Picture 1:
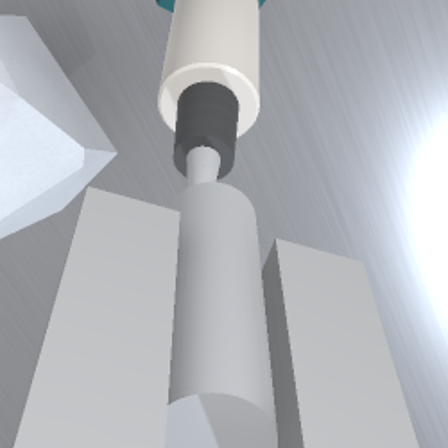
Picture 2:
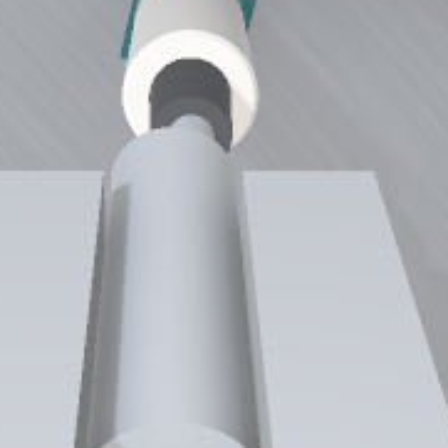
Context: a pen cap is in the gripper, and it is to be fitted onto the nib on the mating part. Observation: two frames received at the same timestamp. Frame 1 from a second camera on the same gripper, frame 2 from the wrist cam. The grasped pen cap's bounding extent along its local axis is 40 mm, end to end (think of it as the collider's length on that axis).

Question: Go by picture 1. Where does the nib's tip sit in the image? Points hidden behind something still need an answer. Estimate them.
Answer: (200,201)
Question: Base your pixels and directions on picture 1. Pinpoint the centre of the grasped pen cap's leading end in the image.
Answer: (211,219)
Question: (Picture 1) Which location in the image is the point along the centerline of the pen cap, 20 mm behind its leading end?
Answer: (211,310)
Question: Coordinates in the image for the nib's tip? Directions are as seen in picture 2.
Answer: (191,168)
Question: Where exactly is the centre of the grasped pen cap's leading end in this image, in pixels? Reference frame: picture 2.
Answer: (173,178)
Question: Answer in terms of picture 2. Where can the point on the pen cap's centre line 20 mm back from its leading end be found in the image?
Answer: (173,305)
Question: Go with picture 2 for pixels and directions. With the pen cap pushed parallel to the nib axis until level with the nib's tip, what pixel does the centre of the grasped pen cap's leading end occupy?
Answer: (173,167)
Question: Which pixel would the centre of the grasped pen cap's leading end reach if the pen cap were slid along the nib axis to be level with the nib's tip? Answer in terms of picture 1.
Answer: (212,205)
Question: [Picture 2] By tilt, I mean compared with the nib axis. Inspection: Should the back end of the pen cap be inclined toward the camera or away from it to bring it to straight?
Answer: The back end should be inclined 12° toward the camera.
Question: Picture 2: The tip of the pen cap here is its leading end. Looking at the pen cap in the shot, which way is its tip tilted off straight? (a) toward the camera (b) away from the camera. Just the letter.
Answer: a
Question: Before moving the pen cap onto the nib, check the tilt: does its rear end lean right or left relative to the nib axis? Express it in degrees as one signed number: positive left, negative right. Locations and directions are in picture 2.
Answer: -1
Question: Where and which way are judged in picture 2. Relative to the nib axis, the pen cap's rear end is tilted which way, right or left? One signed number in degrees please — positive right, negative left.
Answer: 1
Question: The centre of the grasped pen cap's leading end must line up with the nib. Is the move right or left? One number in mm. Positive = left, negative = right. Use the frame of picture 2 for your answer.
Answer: -2.1
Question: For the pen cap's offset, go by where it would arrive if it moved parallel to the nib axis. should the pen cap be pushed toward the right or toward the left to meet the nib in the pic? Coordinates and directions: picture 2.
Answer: toward the right
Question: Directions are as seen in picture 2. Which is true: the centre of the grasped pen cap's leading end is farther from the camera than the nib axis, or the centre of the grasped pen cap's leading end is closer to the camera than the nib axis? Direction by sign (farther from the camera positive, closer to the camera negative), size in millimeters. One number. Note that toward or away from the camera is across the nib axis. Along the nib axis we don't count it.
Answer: -0.2
